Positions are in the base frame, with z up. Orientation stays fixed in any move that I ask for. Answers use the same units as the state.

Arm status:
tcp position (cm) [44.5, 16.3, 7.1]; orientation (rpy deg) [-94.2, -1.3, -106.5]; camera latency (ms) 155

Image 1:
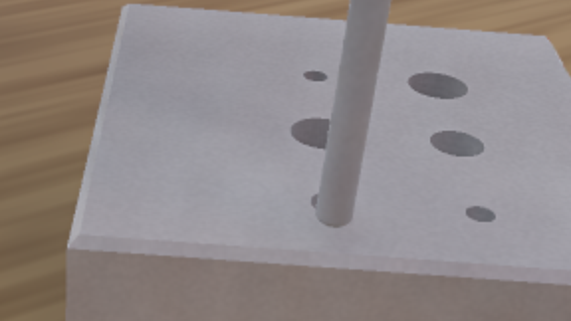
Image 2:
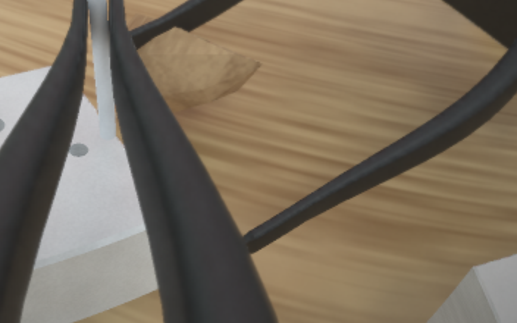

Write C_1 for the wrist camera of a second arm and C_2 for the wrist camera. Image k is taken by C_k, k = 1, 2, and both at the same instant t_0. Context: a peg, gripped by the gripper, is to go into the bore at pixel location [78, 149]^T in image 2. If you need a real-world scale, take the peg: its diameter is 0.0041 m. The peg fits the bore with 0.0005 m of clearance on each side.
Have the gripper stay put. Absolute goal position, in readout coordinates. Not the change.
[44.5, 16.3, 7.1]

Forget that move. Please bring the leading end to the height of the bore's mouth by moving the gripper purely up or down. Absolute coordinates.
[44.5, 16.3, 6.9]
